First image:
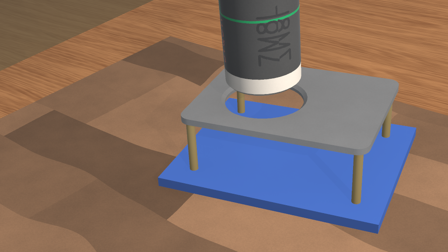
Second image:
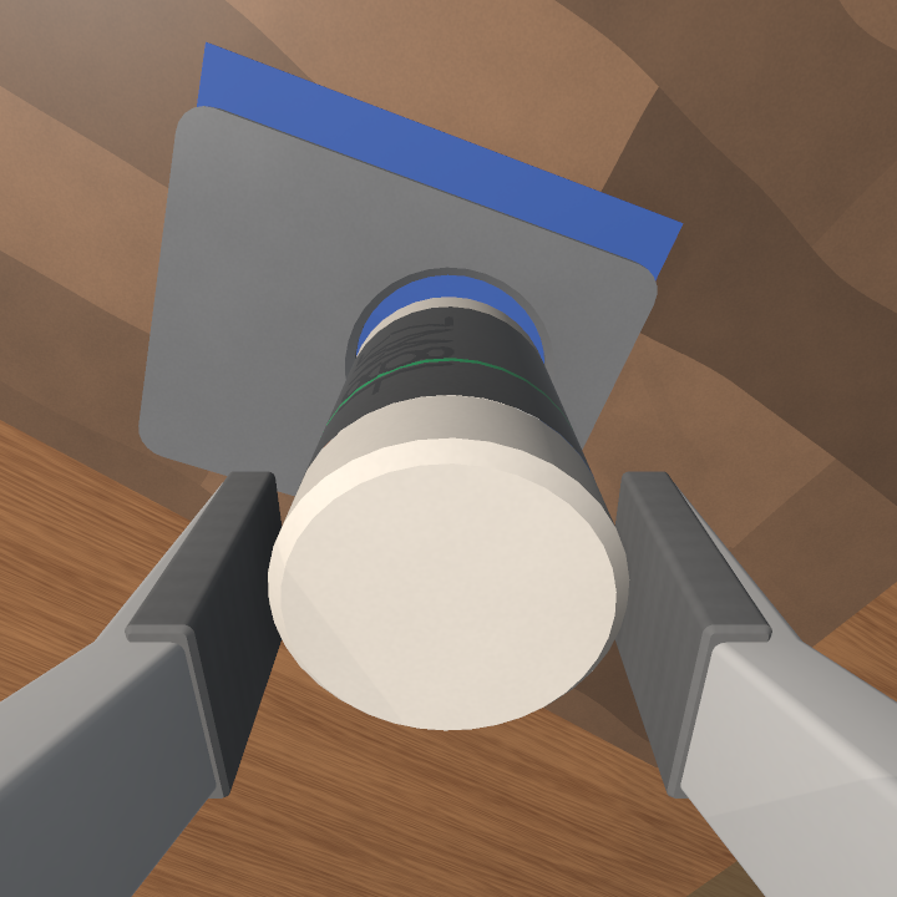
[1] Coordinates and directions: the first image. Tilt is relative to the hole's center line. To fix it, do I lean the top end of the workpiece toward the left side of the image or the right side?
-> Right side
